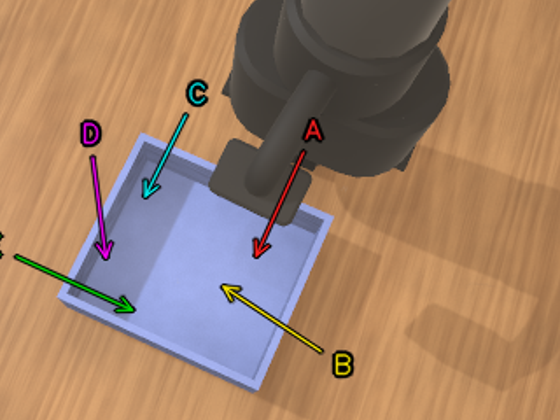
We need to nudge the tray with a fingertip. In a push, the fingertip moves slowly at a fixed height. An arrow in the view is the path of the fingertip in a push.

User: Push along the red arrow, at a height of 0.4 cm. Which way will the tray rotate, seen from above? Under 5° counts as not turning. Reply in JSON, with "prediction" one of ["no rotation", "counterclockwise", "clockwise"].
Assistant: {"prediction": "clockwise"}
